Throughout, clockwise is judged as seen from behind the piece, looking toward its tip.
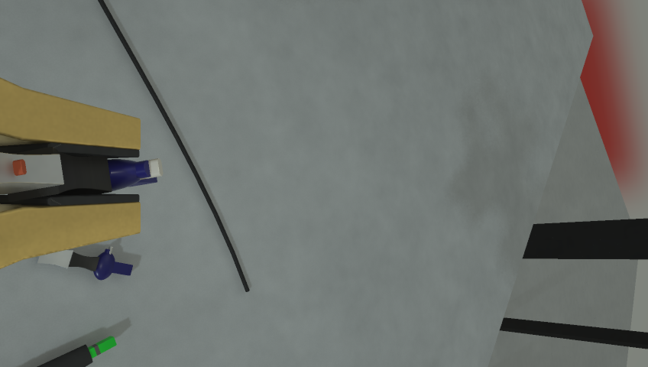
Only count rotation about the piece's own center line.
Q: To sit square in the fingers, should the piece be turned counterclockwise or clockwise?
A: clockwise
